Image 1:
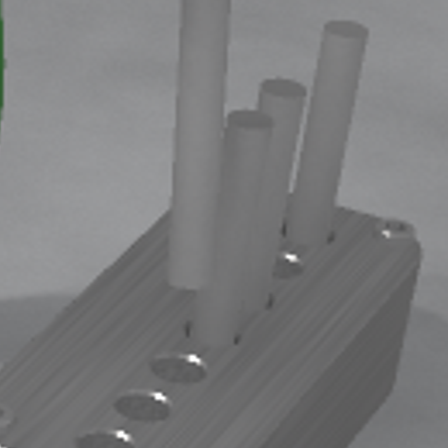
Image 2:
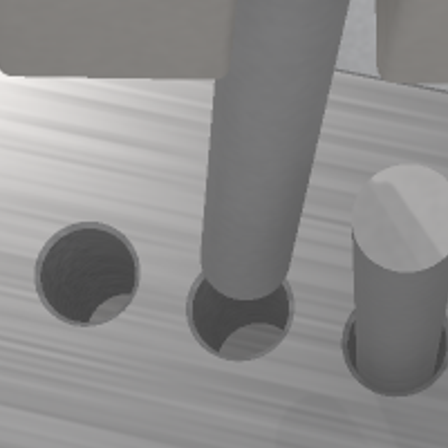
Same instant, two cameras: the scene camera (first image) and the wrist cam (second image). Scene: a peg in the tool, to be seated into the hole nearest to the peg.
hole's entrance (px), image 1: (178, 368)
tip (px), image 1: (190, 281)
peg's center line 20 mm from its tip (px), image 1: (198, 136)
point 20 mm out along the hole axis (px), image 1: (201, 236)
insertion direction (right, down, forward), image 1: [-0.04, 0.82, 0.56]
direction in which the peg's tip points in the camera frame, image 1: [0.03, 0.90, 0.42]
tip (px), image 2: (245, 257)
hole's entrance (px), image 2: (240, 307)
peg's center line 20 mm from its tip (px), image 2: (265, 124)
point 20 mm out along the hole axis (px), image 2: (216, 234)
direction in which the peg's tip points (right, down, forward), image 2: [-0.02, 0.21, 0.98]
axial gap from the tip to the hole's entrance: 0.0126 m
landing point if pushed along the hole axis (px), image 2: (257, 301)
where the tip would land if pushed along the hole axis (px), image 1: (176, 363)
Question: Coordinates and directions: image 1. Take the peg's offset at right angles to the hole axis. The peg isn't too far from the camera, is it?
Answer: Yes, it is.
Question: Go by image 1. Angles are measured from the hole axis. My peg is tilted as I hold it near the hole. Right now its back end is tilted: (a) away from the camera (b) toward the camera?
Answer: a
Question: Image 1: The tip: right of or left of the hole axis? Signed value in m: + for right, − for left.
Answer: -0.0004
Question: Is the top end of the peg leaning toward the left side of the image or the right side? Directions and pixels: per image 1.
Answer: Left side
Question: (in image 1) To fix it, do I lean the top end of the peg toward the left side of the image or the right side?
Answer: Right side
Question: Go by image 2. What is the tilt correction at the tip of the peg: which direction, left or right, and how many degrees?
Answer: Right, 8°
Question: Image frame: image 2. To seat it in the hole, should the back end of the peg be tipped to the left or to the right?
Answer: left
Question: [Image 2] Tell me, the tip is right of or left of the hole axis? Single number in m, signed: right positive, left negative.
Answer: 0.0013
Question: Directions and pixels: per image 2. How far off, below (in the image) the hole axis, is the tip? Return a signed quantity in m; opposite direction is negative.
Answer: -0.0004
